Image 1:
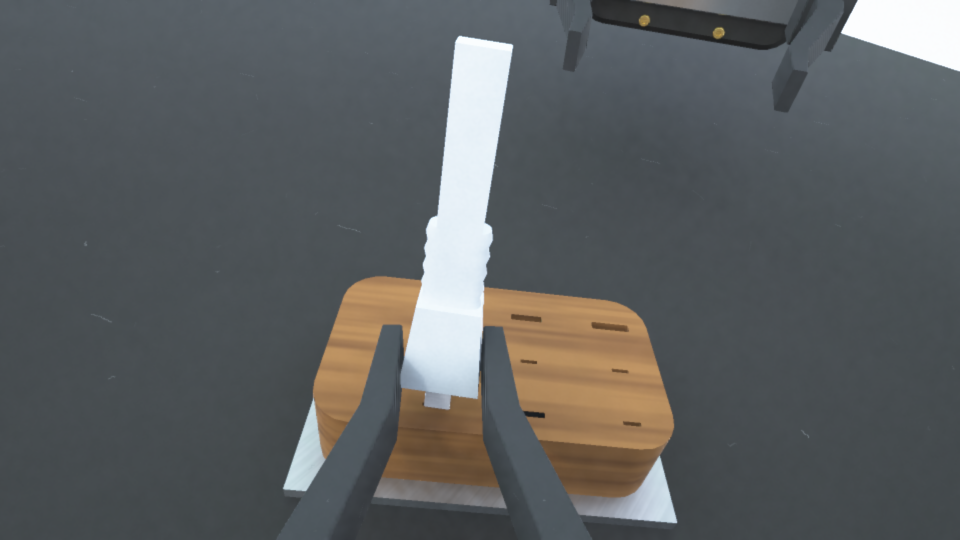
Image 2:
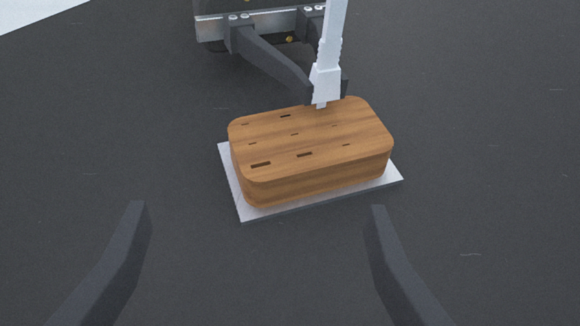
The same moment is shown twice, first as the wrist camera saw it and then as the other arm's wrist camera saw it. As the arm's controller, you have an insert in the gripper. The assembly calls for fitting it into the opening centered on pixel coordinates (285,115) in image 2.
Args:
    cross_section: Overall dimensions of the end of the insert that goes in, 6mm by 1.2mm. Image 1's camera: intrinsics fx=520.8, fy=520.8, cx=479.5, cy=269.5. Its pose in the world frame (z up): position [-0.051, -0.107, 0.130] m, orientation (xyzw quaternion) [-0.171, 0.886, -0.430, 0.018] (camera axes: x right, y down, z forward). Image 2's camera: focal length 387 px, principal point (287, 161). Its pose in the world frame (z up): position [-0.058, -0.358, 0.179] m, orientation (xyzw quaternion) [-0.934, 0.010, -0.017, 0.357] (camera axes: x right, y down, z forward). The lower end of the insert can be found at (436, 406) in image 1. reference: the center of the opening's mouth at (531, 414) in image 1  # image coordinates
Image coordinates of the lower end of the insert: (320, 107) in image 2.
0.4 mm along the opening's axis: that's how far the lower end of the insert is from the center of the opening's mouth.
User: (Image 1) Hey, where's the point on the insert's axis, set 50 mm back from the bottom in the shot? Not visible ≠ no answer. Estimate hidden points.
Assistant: (461, 219)

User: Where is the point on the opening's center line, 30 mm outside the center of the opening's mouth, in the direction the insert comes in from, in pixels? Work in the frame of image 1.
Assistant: (558, 326)

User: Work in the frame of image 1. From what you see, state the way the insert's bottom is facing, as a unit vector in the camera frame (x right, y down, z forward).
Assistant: [-0.14, 0.82, 0.55]

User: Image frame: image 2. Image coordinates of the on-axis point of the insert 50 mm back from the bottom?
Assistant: (331, 37)

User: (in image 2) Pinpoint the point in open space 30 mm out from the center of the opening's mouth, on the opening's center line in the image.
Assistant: (286, 73)

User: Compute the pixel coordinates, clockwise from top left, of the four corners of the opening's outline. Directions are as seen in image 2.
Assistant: (279, 116), (290, 114), (290, 115), (280, 117)

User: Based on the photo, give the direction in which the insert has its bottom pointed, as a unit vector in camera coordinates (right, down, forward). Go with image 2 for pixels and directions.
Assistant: [-0.04, 0.59, 0.81]

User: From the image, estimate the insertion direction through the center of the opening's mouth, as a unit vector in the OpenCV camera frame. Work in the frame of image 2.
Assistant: [-0.03, 0.67, 0.74]

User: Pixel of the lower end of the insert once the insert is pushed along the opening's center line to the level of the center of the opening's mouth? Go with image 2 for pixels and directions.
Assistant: (320, 108)

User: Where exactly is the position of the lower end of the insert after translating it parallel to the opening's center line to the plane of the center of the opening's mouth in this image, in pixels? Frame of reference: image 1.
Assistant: (436, 407)

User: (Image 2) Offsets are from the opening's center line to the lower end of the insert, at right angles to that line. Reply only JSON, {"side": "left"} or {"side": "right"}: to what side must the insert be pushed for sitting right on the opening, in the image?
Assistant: {"side": "left"}

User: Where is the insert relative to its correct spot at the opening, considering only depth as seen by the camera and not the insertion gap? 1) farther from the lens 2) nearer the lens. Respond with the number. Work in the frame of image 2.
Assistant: 1

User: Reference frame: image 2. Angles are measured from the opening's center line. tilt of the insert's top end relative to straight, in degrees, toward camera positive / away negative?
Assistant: +6°

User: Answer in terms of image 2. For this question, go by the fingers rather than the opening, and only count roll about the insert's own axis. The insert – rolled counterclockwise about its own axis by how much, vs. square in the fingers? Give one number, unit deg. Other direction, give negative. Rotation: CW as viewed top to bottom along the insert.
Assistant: -6

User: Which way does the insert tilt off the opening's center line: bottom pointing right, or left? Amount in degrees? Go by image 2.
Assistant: Left, 1°
